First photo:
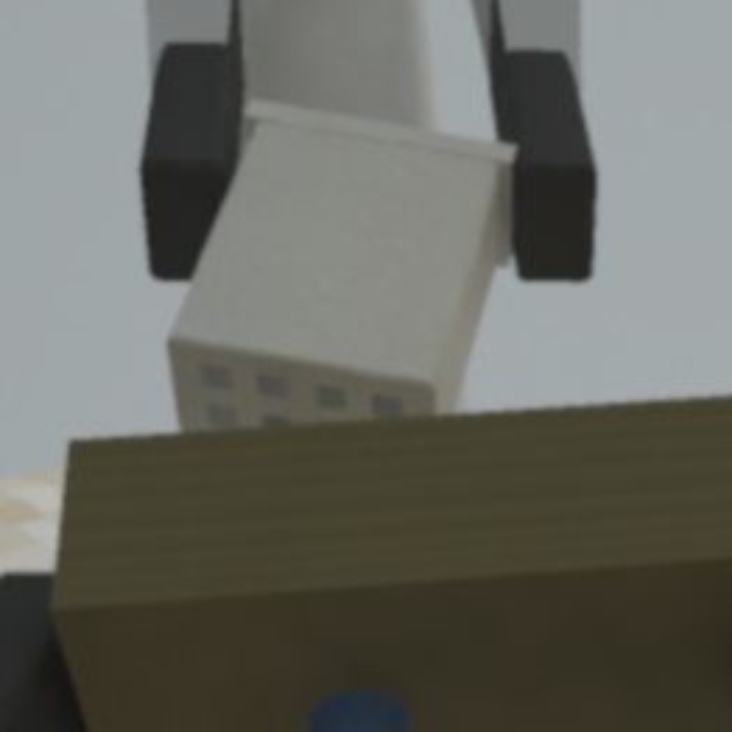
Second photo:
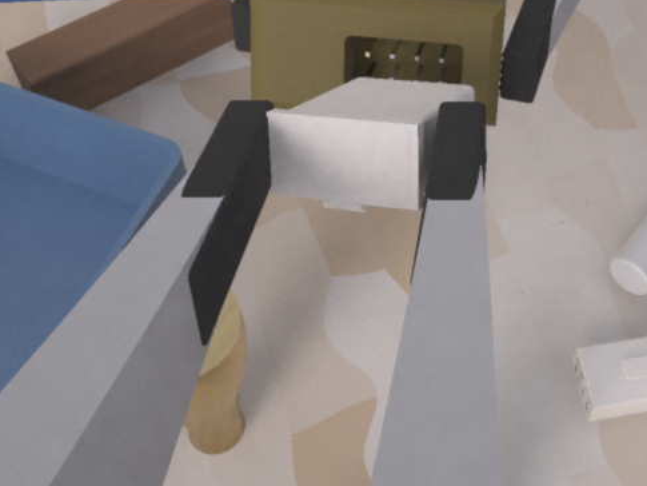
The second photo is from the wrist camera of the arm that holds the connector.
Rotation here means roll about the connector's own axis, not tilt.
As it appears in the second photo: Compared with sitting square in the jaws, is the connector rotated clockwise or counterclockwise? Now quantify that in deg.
1° clockwise

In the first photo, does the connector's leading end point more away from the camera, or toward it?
toward
